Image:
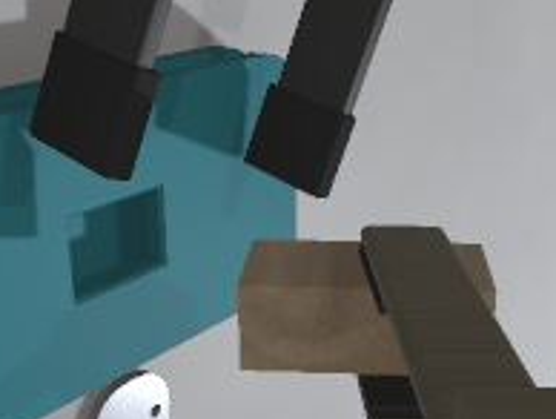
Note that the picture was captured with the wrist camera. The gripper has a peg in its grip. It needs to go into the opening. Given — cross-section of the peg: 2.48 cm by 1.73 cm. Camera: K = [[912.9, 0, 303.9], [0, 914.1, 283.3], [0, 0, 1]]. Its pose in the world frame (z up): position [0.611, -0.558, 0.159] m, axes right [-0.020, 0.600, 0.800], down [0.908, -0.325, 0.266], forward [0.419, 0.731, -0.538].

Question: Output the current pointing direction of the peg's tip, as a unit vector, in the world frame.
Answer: [0.03, -0.54, -0.84]
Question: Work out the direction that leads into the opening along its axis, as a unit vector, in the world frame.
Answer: [0.00, 0.00, -1.00]
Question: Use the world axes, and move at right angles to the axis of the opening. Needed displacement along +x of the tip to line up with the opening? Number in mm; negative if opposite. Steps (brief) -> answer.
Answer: Move toward the bottom of the picture ≈ -2.6 mm, along [0.85, -0.53, 0.00]
Move to the far side ≈ -1.4 mm, along [0.53, 0.85, 0.00]
x: -2.6 × 0.85 + -1.4 × 0.53 = -3.0 mm
Answer: -3.0
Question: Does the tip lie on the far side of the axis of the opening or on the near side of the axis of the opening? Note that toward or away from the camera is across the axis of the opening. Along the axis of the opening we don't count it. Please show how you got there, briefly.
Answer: Tip at (247, 301), opening at (120, 243)
Gap along the axis ≈ 36.1 mm
Pushed straight in, it lands at (120, 255)
Its miss has a component of 4.6 px to the far side
Scale that way ≈ 3.27 px/mm
Offset = 4.6 / 3.27 = 1.4 mm
Answer: far side
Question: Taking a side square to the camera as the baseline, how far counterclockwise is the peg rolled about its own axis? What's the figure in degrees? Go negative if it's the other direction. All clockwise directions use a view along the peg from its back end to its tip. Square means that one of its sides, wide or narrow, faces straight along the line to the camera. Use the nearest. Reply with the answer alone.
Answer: 24
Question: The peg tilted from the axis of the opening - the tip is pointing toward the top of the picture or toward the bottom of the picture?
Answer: down
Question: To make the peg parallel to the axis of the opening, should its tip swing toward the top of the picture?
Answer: yes
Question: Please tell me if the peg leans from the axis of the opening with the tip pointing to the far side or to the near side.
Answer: near side
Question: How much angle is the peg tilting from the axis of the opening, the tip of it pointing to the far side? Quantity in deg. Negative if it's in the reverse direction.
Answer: -28
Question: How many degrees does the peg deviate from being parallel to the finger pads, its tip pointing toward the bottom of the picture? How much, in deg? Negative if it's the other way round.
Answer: 2
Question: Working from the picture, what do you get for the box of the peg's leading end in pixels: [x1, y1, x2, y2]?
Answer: [237, 239, 255, 370]
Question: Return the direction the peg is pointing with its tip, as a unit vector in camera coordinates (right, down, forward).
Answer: [-1.00, -0.02, 0.06]
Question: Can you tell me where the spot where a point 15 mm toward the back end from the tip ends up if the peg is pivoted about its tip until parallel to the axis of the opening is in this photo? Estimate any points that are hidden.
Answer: (308, 323)
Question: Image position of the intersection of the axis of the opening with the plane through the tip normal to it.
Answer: (247, 287)
